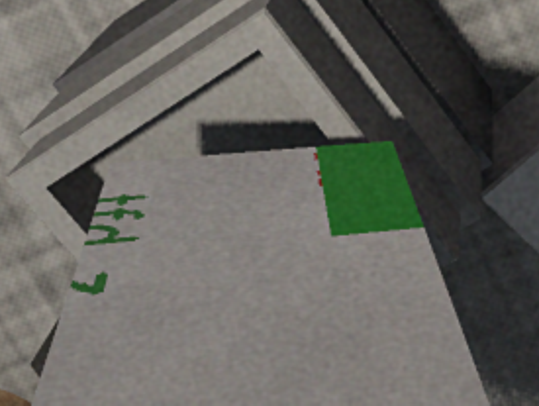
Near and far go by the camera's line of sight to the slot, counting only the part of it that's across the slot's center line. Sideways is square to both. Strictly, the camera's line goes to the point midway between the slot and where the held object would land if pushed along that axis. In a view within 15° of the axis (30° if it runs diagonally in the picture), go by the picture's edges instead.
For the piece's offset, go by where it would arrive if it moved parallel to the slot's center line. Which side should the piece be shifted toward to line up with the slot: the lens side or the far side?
the lens side
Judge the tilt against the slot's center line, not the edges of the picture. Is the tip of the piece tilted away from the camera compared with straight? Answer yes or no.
yes
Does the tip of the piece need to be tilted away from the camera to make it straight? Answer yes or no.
no
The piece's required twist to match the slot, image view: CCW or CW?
CCW
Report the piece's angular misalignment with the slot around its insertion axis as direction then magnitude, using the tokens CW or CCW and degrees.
CW 34.5
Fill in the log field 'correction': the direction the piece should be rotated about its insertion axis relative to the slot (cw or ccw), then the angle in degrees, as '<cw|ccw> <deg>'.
ccw 34.5
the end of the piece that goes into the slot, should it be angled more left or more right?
right
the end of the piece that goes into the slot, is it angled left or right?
left
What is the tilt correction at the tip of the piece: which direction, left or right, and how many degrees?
Right, 9.5°
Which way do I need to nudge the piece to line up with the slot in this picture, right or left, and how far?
Left, 6 mm
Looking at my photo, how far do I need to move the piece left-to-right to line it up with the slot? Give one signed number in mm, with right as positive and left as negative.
-6 mm
